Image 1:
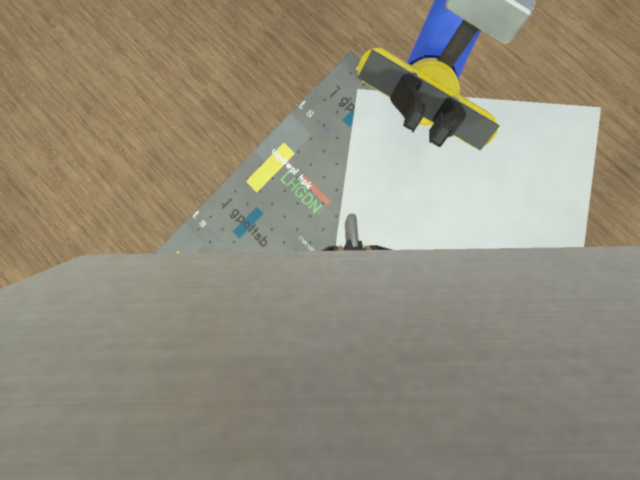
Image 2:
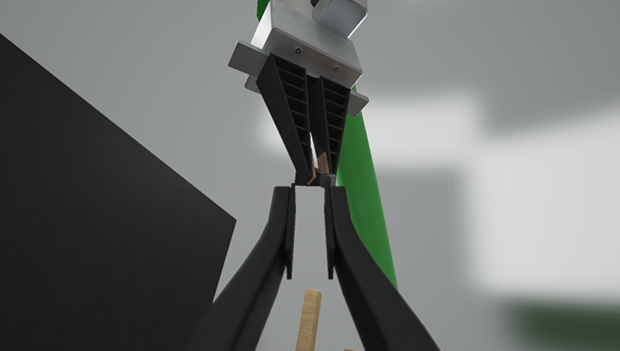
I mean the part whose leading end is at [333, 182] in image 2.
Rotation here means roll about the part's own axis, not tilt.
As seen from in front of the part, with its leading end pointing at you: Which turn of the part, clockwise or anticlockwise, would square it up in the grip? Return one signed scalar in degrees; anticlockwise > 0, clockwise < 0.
-9
